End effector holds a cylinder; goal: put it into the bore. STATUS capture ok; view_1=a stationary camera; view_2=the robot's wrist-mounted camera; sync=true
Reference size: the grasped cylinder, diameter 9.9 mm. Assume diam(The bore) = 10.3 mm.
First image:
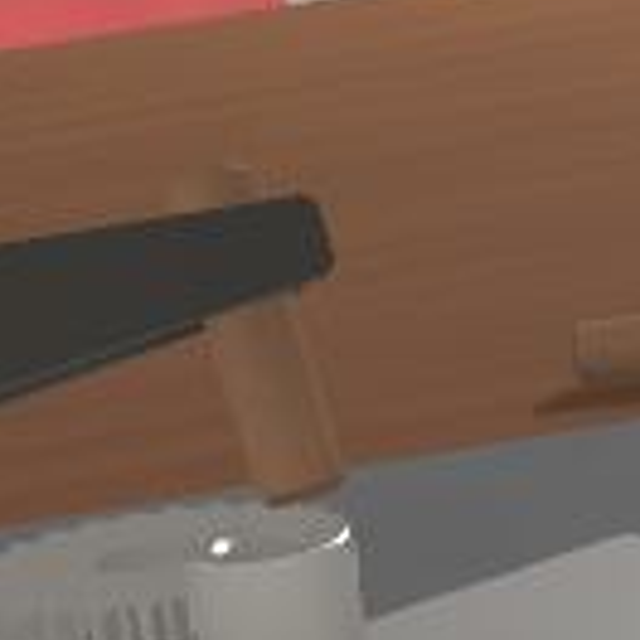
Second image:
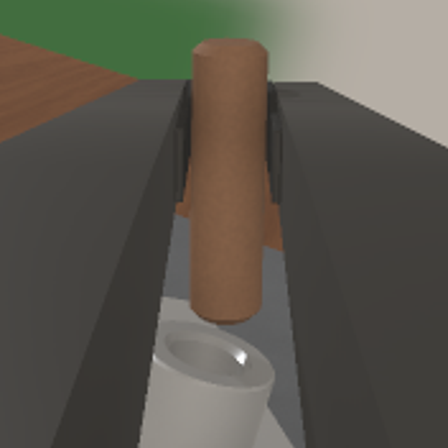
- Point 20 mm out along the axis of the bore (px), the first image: (234, 363)
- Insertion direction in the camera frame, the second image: [-0.29, 0.95, 0.10]
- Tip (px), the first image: (306, 499)
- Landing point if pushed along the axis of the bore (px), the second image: (216, 339)
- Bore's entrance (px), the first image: (265, 540)

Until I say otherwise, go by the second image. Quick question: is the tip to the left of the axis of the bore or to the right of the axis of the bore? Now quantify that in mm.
0.6 mm right

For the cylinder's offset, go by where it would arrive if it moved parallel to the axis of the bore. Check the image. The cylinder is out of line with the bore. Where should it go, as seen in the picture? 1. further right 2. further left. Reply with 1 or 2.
2
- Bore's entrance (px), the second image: (208, 352)

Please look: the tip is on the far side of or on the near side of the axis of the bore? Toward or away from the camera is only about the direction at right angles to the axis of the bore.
Far side

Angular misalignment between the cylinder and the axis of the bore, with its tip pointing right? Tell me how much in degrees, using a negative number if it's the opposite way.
15

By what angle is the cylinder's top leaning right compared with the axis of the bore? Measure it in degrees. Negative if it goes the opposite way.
-15
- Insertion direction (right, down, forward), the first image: [0.13, 0.93, 0.34]
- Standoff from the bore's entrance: 3.8 mm
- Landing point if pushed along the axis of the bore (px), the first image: (311, 532)
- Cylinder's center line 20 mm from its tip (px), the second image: (227, 171)
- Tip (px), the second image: (225, 313)
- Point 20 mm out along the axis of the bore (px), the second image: (252, 209)
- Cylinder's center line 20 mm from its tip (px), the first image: (252, 324)
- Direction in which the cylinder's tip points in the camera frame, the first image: [0.29, 0.95, 0.11]

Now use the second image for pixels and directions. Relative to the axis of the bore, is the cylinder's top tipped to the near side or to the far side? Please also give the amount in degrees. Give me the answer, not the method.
5 degrees to the near side

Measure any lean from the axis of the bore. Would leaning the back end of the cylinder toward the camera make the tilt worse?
Yes
